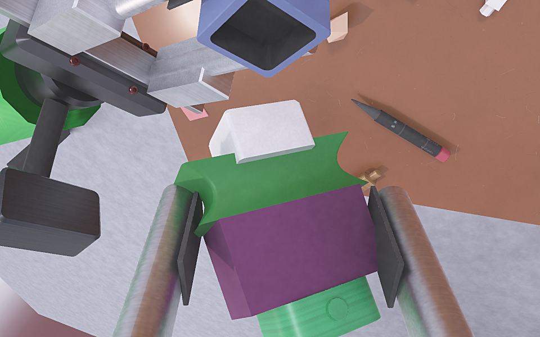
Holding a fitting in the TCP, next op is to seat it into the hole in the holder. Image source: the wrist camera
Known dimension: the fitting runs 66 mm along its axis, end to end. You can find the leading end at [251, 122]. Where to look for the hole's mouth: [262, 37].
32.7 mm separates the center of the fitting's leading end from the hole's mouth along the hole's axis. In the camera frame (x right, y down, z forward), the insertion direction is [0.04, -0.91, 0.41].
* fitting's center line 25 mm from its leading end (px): [276, 195]
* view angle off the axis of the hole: 49°
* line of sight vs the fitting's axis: 69°
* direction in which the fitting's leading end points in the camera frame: [-0.31, -0.92, 0.26]
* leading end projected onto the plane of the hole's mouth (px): [255, 40]
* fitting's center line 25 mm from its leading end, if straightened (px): [247, 196]
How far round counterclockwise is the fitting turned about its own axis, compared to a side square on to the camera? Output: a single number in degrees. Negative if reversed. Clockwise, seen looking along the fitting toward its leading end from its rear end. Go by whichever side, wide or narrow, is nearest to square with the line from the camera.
-25
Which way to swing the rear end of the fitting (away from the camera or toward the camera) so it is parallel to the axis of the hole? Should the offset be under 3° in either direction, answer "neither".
toward
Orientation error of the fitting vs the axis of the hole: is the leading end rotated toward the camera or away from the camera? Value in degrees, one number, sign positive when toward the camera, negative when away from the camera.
8
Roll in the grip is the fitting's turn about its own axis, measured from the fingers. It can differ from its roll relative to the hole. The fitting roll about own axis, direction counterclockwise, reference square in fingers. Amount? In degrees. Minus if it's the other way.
-19
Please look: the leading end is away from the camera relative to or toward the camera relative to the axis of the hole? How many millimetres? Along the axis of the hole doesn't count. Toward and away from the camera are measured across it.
away, 2 mm
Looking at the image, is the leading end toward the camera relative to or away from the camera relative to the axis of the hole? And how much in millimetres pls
away, 2 mm
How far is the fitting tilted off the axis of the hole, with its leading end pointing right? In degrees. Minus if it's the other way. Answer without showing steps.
-20
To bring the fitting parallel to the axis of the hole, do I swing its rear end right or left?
left
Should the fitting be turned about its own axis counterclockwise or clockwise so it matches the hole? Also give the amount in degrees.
clockwise, 21°
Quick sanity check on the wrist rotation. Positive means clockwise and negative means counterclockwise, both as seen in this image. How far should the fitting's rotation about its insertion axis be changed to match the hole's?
21°
